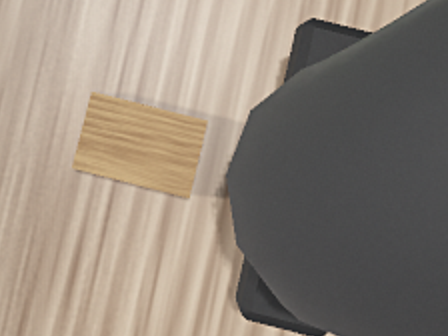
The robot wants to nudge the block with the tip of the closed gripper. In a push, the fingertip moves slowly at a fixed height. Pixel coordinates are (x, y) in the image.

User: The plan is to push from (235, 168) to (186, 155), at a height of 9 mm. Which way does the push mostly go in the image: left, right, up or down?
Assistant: left

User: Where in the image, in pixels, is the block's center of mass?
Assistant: (140, 143)

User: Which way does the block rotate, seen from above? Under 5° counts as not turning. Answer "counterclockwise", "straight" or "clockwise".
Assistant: straight
